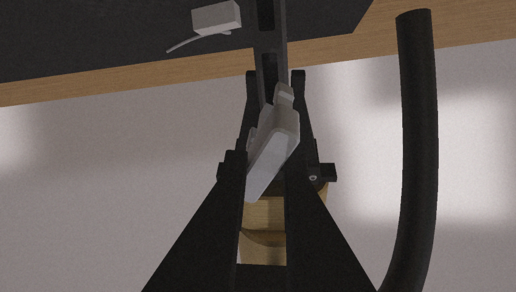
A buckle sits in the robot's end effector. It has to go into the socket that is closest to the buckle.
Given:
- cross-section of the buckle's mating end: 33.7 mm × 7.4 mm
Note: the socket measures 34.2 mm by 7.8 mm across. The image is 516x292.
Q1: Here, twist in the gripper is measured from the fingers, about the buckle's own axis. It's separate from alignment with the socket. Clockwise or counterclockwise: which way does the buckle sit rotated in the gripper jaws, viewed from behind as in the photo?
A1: Clockwise
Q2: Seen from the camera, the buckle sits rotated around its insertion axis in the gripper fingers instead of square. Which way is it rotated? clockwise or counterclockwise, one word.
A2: clockwise
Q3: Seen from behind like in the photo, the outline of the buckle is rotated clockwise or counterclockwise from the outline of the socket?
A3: clockwise
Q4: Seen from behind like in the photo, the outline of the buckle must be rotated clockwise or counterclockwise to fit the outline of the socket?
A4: counterclockwise
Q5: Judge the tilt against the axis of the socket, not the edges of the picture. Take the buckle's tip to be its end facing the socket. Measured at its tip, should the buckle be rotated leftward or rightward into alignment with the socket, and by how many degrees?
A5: Leftward, 2°
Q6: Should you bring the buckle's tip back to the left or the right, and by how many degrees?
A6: The left, 2°
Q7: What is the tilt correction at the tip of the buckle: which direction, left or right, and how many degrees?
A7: Left, 2°
